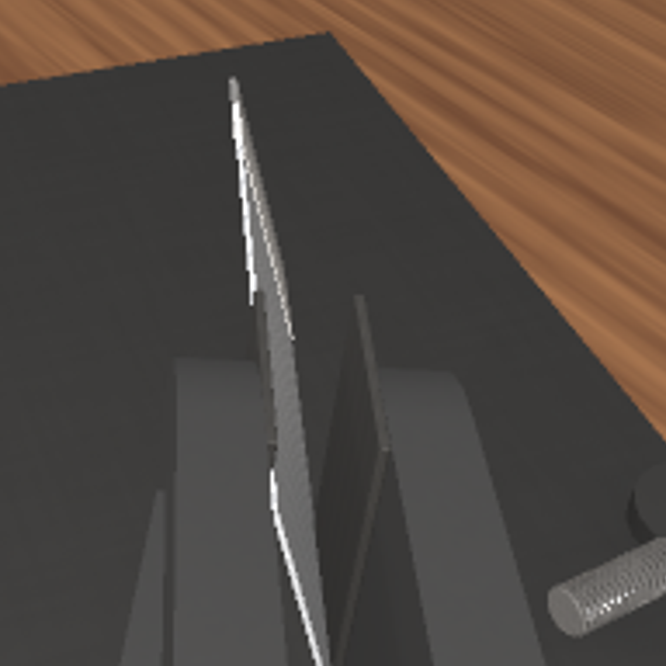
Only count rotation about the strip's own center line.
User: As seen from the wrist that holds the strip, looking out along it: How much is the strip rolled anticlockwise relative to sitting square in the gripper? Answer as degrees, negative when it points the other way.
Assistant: 18
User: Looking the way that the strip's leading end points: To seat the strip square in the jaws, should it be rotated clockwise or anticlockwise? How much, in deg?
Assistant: Clockwise, 18°
